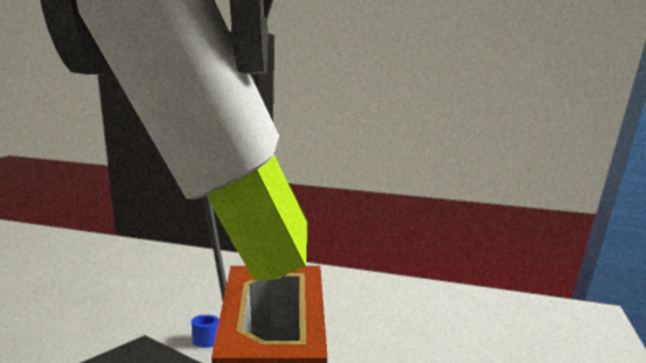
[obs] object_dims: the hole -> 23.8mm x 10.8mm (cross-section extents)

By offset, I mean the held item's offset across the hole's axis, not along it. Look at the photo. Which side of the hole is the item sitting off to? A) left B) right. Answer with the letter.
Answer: B
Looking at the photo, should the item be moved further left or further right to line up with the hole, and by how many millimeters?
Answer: Further left, 2.1 mm
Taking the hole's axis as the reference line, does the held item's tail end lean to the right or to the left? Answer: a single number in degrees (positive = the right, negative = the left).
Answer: -25.4
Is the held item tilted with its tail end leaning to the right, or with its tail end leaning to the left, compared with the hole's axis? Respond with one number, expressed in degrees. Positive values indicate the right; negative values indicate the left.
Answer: -25.4
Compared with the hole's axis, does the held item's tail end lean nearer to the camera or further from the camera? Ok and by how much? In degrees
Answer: Further, 8.4°
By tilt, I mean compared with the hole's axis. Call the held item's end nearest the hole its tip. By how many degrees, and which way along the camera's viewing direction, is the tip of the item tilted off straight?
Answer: 8.4° toward the camera
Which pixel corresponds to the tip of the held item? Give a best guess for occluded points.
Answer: (282, 253)
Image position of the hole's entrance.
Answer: (272, 305)
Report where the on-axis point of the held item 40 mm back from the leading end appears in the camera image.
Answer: (171, 40)
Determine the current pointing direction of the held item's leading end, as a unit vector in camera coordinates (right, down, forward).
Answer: [0.44, 0.80, 0.40]
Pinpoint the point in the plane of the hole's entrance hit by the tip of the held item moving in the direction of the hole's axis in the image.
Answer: (283, 305)
